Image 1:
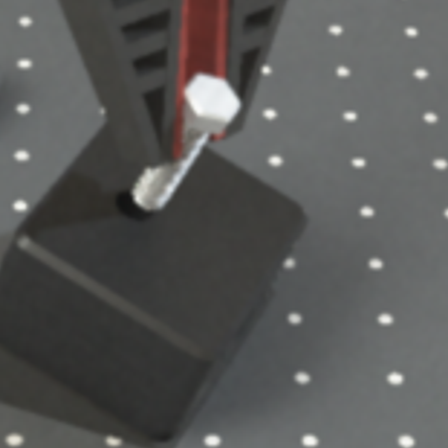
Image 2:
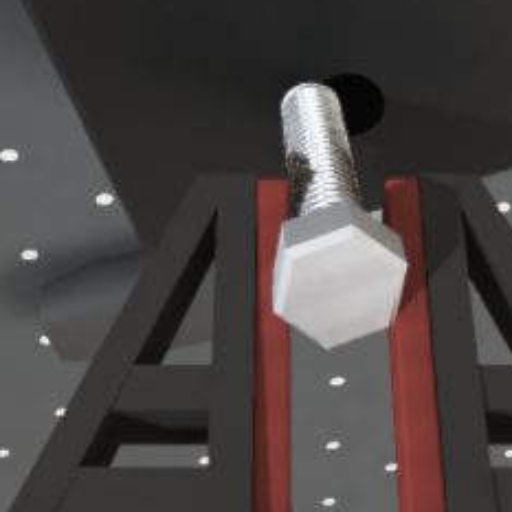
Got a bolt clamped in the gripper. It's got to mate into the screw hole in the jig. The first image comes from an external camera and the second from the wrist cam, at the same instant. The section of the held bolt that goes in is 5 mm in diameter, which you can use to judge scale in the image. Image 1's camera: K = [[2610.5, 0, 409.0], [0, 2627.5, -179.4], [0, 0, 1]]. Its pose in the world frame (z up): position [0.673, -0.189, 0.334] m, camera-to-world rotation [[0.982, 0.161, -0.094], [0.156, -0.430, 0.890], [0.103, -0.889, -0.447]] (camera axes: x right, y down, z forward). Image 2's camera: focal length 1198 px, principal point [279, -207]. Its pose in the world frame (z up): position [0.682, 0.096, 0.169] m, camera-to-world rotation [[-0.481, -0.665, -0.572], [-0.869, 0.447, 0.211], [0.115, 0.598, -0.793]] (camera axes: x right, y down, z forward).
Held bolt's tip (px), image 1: [148, 196]
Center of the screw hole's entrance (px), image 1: [134, 205]
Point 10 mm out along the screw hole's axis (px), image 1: [158, 157]
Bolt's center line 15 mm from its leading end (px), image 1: [188, 134]
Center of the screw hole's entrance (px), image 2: [348, 104]
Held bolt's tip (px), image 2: [310, 108]
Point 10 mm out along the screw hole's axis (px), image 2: [355, 181]
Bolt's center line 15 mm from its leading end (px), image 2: [327, 212]
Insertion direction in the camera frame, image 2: [0.00, -0.32, 0.95]
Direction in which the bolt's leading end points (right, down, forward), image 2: [-0.05, -0.23, 0.97]
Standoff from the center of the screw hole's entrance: 0 mm
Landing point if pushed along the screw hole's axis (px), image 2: [310, 105]
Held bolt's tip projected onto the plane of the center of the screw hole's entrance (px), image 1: [147, 198]

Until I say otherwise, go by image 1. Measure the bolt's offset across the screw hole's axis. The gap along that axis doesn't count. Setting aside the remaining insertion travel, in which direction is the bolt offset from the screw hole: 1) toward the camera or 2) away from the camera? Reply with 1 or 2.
2

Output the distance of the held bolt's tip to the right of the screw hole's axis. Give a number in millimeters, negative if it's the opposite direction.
1

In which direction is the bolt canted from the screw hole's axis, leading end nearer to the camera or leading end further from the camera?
Further

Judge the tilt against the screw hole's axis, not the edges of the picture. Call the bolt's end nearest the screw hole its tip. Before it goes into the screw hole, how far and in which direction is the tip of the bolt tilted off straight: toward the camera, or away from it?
5° away from the camera

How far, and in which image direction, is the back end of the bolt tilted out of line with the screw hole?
4° to the right

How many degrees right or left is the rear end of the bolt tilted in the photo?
4° right.

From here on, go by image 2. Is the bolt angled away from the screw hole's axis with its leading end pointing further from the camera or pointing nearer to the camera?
Further

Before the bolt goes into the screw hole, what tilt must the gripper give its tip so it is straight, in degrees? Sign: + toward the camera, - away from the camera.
+6°
